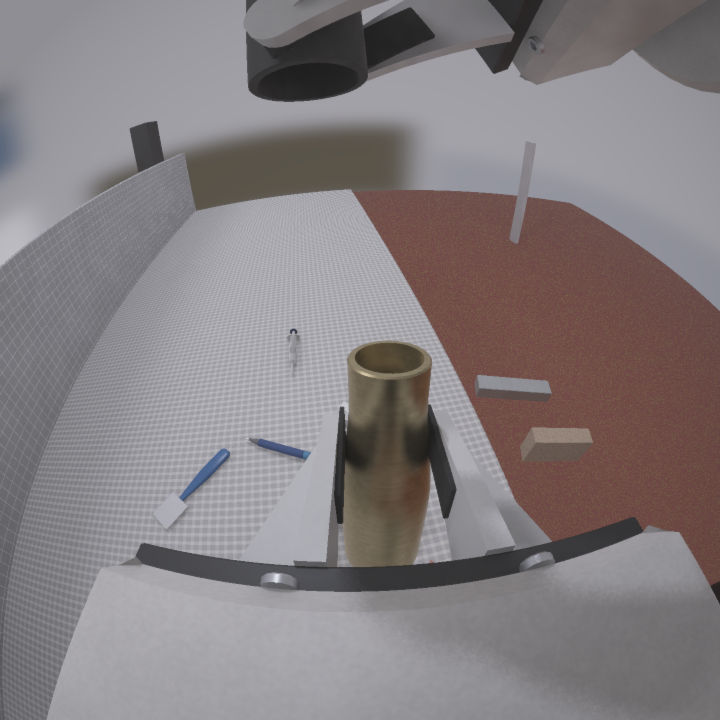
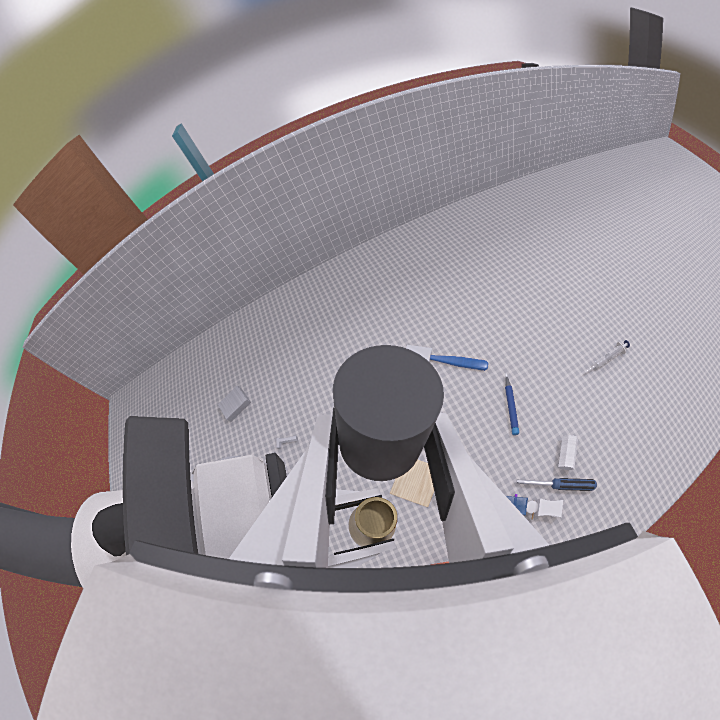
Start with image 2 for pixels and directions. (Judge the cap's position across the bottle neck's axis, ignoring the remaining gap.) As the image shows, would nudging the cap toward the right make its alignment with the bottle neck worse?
No
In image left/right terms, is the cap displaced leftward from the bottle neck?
Yes
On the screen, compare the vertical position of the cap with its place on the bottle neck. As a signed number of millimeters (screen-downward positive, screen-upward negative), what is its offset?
-14.8 mm
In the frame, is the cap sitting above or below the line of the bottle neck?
Above
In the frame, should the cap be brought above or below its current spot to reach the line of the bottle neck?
Below
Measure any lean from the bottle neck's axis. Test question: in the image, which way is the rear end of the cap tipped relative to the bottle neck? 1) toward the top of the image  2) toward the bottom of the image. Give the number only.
1
